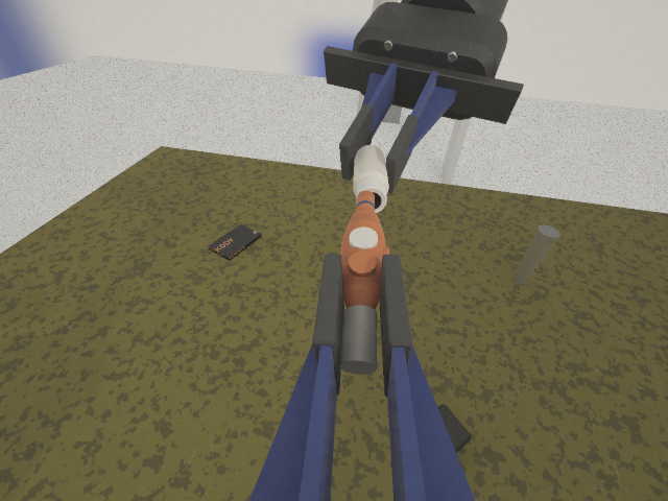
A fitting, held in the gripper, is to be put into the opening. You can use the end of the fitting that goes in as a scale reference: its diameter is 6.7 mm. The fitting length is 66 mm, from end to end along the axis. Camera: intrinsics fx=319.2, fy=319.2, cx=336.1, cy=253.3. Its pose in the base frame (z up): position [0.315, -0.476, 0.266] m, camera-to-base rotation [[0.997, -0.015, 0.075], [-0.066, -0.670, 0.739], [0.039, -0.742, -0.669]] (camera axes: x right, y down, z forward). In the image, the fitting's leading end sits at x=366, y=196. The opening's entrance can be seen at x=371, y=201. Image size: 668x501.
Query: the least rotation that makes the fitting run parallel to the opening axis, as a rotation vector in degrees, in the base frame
[-12, 2, 1]
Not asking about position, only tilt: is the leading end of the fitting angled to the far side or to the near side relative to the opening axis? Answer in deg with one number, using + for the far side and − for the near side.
-12
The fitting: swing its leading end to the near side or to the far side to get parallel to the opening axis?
far side
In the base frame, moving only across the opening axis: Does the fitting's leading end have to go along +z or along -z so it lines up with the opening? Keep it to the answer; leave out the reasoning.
-z
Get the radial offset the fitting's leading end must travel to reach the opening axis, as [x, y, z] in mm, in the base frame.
[2.5, -0.6, -3.5]
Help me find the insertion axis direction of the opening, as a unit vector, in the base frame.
[0.13, 0.99, -0.06]
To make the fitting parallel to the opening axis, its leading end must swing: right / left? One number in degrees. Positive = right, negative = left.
-3
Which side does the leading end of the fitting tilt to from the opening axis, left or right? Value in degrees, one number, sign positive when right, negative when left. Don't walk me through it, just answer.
3
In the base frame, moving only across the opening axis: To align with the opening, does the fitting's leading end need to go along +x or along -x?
+x
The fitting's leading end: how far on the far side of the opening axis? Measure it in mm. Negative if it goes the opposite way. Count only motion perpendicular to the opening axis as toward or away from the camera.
-3.9
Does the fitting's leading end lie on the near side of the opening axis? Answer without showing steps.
yes
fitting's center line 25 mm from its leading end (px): x=363, y=245
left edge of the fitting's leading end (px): x=357, y=197
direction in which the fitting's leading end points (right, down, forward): [0.09, -0.77, 0.64]
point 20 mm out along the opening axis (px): x=372, y=229
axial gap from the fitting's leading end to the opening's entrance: 3.2 mm
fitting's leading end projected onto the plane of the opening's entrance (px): x=365, y=192
